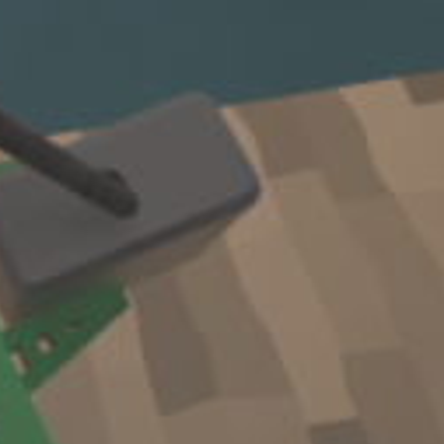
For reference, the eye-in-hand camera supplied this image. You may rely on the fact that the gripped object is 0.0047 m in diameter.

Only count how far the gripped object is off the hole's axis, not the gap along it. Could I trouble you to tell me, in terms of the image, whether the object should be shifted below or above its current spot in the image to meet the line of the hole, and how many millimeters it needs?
Above, 3 mm

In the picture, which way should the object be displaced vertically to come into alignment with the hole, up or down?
Up

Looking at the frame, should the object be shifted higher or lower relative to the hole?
Higher

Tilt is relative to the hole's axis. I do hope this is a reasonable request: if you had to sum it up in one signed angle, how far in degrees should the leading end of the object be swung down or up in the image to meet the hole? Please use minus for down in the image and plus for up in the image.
+4.6°

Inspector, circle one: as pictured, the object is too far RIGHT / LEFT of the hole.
Right

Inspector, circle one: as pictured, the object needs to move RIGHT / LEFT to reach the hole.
Left

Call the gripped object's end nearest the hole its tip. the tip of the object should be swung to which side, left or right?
left

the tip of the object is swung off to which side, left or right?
right

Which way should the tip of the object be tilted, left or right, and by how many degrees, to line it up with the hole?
Left, 27.0 degrees
